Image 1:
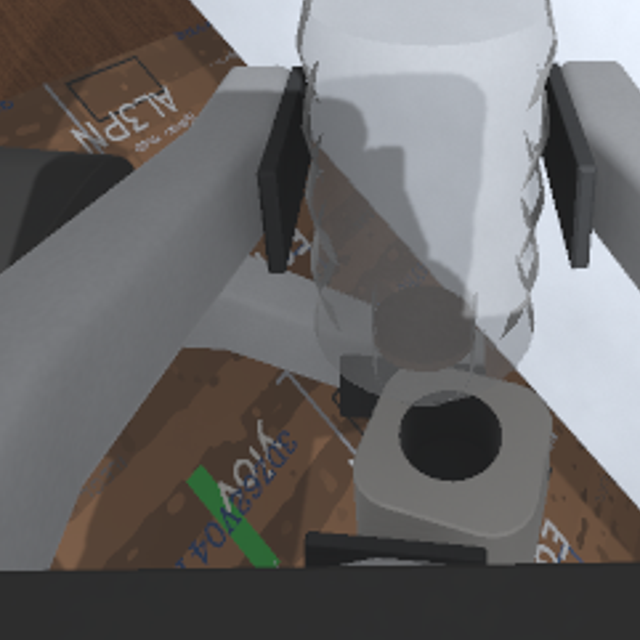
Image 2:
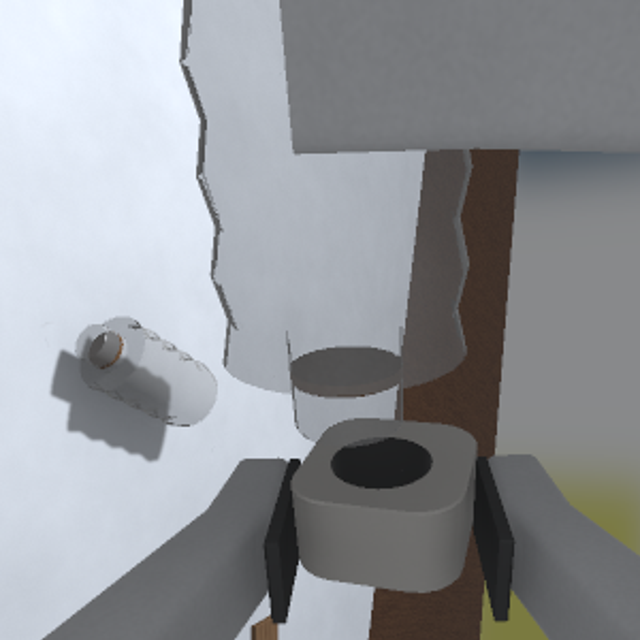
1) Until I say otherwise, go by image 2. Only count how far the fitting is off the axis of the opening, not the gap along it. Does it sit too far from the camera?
No.

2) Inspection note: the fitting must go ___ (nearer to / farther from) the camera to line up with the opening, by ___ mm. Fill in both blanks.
Farther from, 5 mm

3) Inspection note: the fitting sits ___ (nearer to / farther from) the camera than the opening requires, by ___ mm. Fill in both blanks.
Nearer to, 5 mm

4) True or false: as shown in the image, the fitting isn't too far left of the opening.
False

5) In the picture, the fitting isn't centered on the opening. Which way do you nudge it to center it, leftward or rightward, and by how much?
Rightward, 5 mm
